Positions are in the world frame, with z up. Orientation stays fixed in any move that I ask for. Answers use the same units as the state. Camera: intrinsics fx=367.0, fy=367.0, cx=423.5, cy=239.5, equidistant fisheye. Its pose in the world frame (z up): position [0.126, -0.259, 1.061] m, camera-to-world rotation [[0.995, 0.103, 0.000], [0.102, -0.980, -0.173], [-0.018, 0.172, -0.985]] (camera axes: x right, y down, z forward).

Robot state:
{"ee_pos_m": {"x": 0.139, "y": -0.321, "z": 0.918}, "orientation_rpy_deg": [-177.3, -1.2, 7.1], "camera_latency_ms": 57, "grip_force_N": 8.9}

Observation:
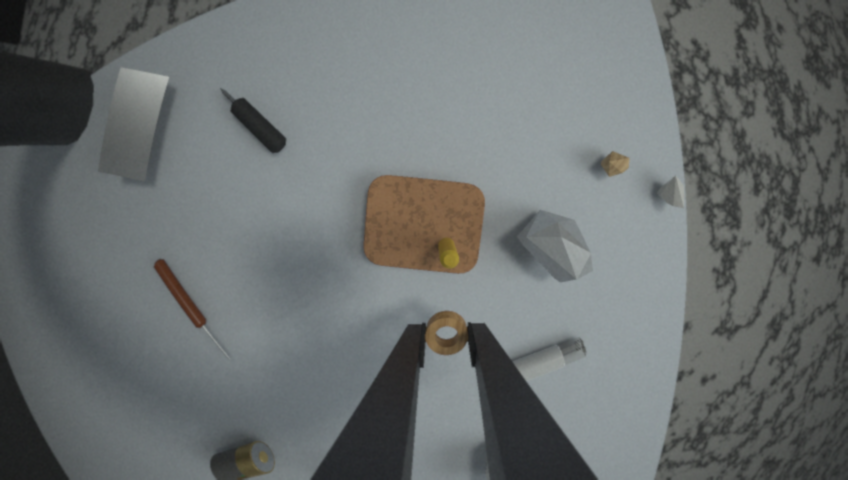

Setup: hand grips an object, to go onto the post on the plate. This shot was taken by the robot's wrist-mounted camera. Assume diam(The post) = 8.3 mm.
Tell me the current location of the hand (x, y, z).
{"x": 0.139, "y": -0.321, "z": 0.918}

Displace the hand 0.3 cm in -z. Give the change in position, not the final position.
{"x": 0.000, "y": 0.000, "z": -0.003}
